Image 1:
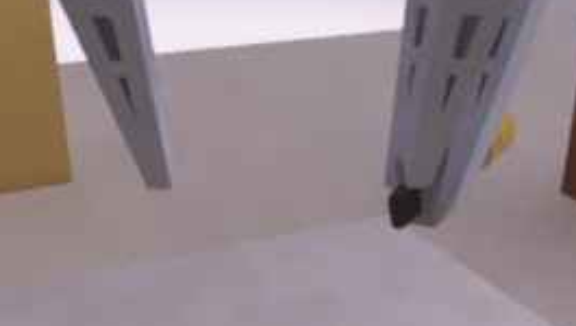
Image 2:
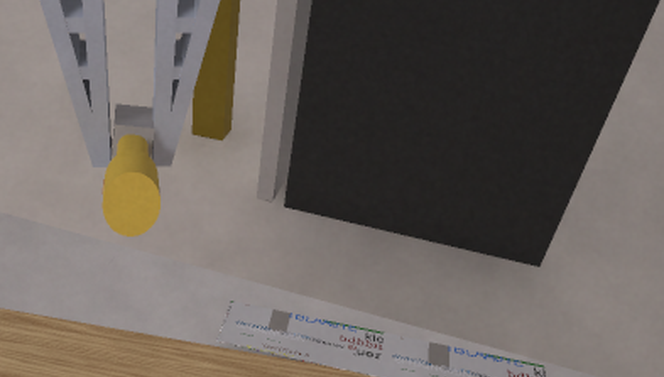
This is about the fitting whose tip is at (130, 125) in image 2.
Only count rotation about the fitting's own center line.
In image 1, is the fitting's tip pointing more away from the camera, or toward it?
Toward

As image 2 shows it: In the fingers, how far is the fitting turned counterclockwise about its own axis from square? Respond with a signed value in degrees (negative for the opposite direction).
-6
